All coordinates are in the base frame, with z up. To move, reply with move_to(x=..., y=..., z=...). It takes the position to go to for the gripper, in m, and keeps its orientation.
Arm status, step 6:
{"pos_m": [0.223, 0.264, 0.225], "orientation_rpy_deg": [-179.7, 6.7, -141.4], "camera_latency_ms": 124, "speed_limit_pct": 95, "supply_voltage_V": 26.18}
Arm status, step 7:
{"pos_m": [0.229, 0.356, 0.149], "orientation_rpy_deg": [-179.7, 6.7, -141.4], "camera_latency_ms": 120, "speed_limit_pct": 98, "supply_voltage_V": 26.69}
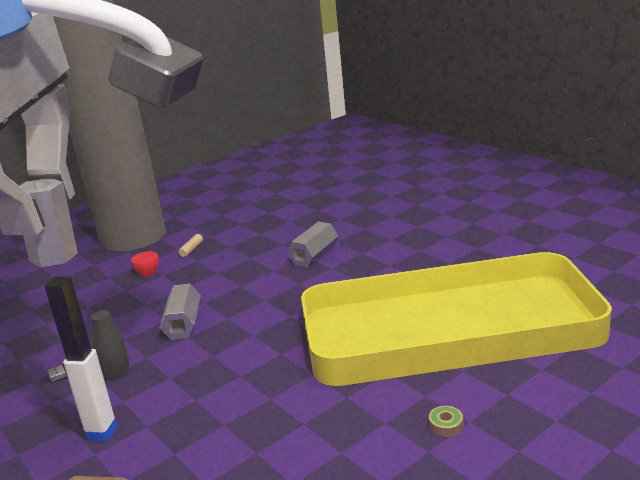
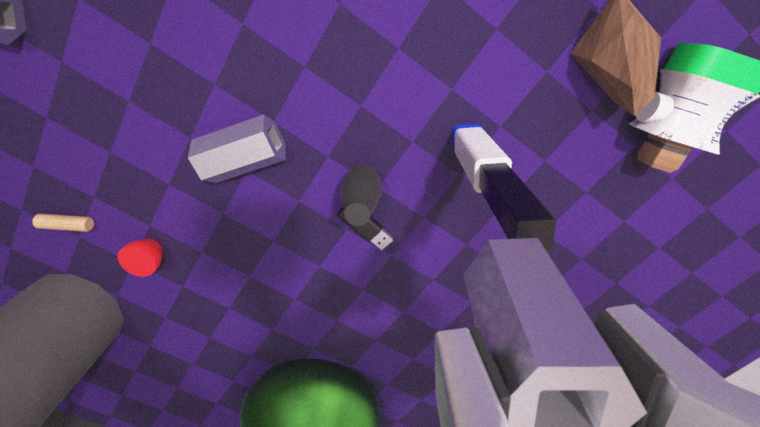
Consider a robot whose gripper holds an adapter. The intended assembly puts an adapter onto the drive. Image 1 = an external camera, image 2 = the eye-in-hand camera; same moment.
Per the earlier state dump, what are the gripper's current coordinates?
[0.229, 0.356, 0.149]
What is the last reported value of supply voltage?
26.69 V
